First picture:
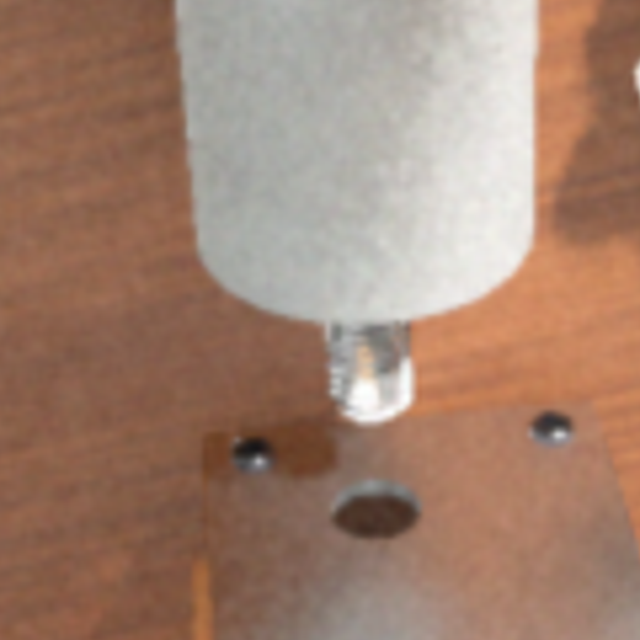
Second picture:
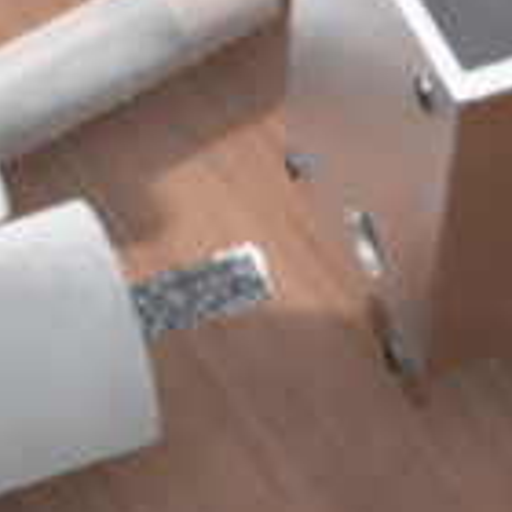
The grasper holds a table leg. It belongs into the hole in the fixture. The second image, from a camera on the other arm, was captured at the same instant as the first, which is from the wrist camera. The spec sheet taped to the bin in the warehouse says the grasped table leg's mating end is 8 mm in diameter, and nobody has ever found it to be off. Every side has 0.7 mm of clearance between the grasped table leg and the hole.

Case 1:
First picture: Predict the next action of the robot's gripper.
It's lined up and straight, so guide it straight in.
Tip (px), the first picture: (371,396)
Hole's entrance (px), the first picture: (375,509)
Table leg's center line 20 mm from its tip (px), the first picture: (364,223)
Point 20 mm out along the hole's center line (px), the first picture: (369,351)
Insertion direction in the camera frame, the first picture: [0.05, 0.79, 0.61]
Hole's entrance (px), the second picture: (364,237)
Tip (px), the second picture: (259,272)
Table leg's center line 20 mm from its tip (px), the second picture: (111,321)
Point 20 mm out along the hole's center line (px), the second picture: (219,285)
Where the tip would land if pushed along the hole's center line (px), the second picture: (364,237)
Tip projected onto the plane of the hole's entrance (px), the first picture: (375,509)
